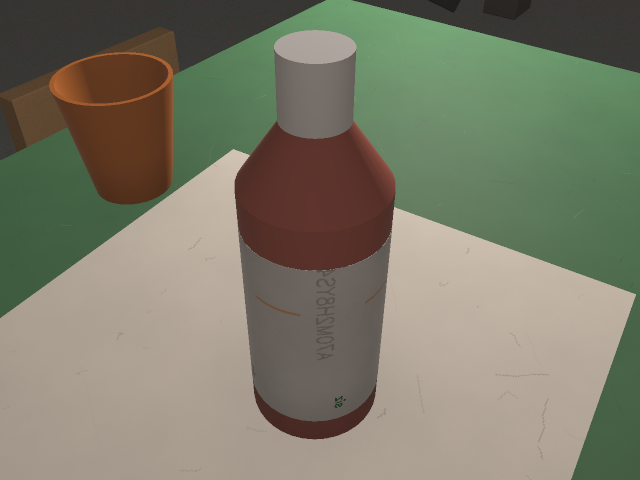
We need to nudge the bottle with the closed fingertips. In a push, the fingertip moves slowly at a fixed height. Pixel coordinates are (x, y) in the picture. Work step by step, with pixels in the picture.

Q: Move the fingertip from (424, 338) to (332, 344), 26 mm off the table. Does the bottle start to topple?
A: Center of mass: (315, 280)
The push is 26 mm up, and the edge of the base is 32 mm past the center of mass.
Tipping takes table friction over about 1.2, and most tables have less.
Answer: No.
